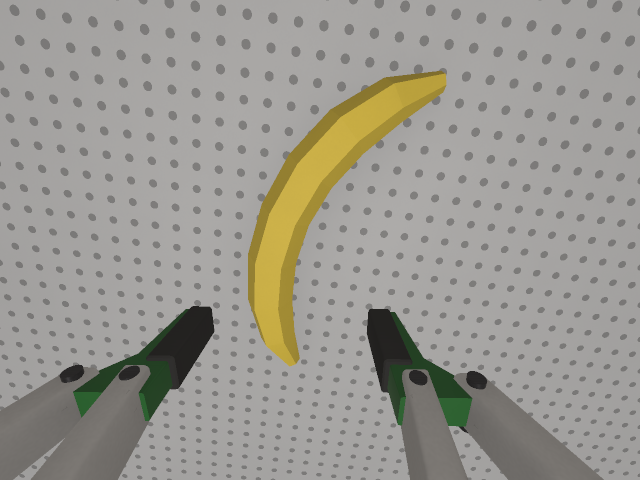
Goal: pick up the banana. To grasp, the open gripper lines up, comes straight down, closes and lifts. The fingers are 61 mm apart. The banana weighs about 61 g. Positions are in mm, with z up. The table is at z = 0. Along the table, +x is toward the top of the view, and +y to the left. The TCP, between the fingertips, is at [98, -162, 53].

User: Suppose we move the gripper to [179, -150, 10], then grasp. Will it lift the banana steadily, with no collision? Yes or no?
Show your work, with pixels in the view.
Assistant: Open fingertips: [203, 115] and [335, 116]
Their height above the table: 10 mm
Way in: a finger hits the banana at [337, 126].
Answer: No
